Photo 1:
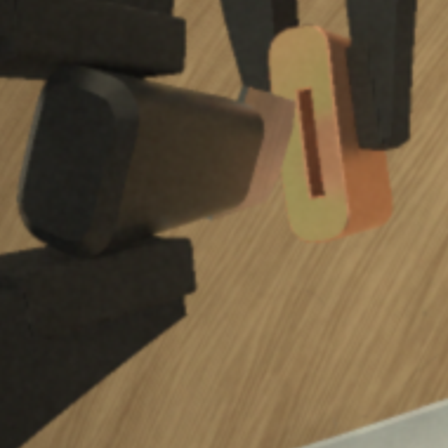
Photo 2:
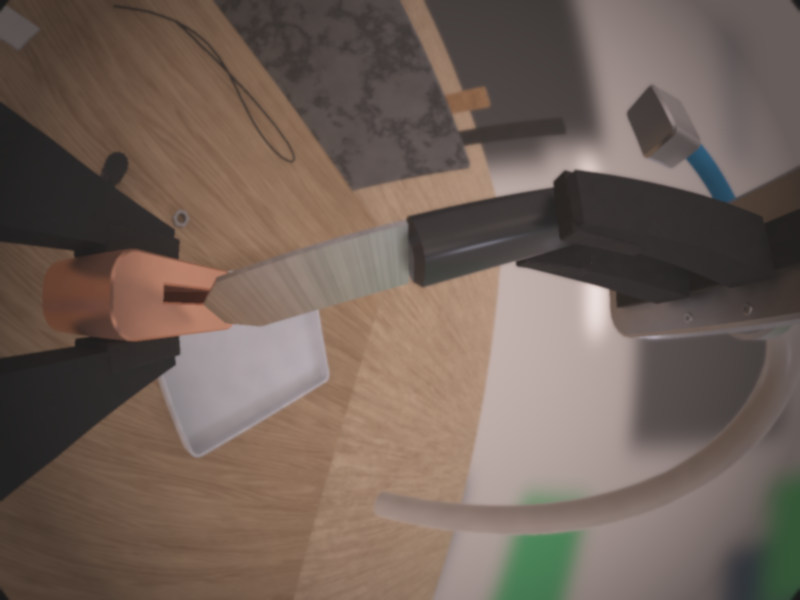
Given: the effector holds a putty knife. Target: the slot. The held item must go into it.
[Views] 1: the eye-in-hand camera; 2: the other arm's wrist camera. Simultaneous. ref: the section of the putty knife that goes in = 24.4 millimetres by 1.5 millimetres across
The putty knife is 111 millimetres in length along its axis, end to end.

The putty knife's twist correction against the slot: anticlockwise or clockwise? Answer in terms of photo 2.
The twist correction is anticlockwise.
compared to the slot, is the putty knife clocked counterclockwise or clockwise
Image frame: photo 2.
clockwise
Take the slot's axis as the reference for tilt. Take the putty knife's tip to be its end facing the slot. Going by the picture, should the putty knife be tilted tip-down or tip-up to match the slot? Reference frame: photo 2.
tip-up
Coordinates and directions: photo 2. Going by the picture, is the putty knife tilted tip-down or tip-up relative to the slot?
tip-down
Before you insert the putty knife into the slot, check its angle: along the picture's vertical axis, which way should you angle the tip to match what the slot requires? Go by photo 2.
Up
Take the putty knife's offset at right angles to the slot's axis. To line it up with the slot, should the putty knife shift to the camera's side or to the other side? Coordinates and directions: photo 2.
the camera's side
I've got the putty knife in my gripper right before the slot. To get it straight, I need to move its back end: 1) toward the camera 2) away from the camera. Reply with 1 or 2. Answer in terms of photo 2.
1
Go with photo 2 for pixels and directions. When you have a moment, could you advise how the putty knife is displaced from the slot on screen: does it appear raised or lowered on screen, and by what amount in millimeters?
Lowered, 5 mm
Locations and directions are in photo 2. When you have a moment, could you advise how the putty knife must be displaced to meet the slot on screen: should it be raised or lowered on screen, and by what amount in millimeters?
Raised, 5 mm
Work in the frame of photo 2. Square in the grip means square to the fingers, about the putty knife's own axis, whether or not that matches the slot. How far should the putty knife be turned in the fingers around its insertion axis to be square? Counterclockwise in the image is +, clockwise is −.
19.8°
